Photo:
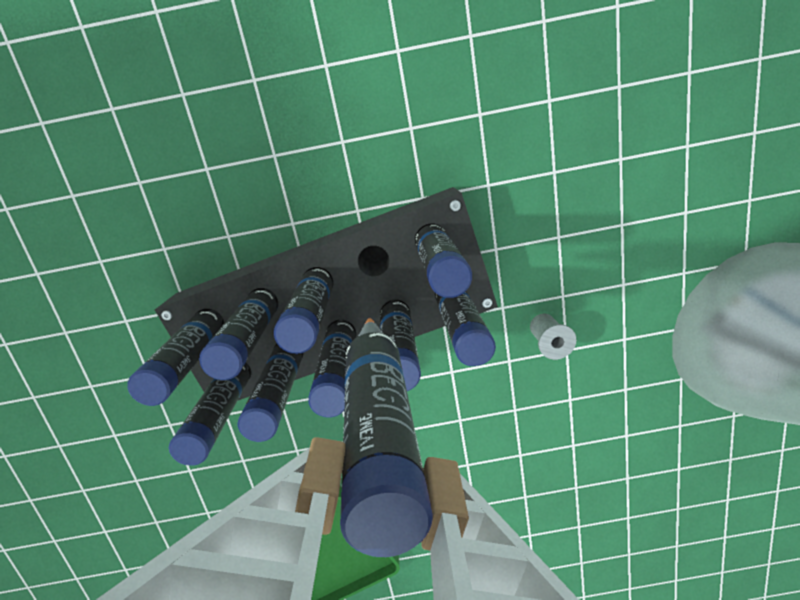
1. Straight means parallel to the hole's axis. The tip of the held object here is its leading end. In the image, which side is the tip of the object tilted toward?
Left
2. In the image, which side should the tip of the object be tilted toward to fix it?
Right
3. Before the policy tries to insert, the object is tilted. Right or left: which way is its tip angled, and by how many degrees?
Left, 3 degrees
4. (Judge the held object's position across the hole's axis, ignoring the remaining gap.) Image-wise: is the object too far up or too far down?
Too far down
